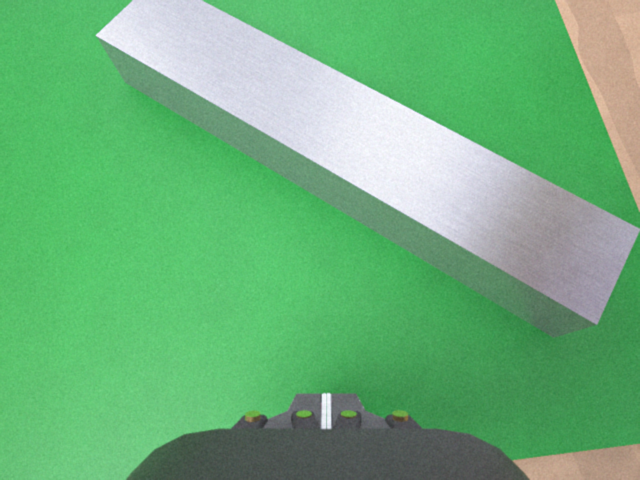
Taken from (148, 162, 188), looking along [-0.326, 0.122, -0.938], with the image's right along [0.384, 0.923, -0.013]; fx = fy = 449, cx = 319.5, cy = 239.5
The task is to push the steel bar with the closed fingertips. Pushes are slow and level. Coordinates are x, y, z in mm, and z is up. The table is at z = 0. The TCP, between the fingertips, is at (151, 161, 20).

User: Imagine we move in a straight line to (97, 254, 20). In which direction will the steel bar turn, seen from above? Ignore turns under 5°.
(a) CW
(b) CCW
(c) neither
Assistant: b
